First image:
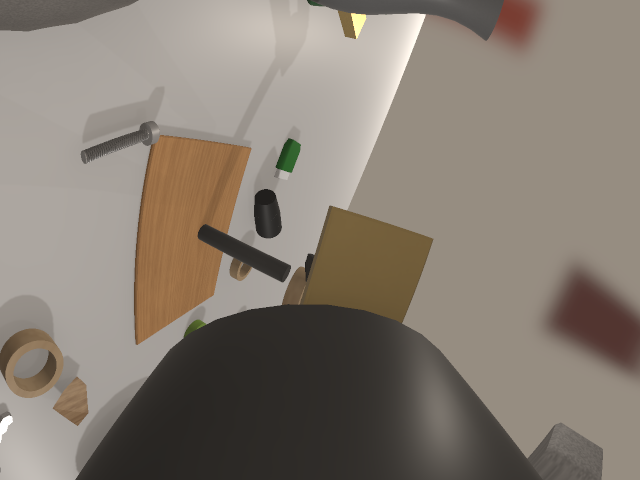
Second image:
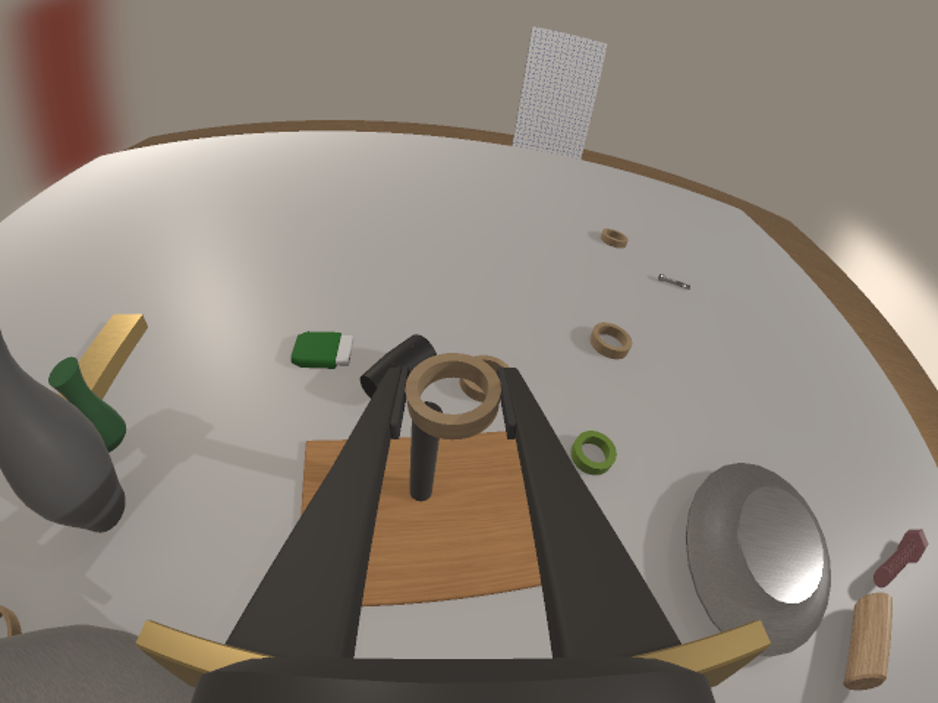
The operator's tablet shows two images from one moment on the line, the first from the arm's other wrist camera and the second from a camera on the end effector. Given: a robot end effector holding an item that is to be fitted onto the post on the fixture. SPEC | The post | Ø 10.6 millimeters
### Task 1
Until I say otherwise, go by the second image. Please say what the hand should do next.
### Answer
Tilt the item's rear end 6° right, pivoting on its leading end. Move the item 8.2 mm left. Then guide it straight on.
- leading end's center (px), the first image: x=292, y=292
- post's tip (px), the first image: x=286, y=273
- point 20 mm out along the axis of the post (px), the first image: x=319, y=289
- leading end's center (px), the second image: x=453, y=402
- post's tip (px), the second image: x=427, y=413
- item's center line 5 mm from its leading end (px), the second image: x=453, y=392
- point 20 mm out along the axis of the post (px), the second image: x=431, y=373
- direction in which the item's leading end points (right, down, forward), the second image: [0.00, 0.71, 0.71]
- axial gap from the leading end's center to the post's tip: 6.7 mm
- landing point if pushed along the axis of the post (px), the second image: x=451, y=414
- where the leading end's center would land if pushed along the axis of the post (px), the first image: x=281, y=286
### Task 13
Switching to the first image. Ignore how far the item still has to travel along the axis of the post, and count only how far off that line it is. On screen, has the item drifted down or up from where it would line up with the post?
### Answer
Down
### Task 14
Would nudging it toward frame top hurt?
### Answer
No
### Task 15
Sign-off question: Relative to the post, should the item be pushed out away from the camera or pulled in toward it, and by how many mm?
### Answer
In toward the camera, 3.0 mm
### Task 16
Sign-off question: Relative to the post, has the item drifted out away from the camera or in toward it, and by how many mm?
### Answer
Out away from the camera, 3.0 mm
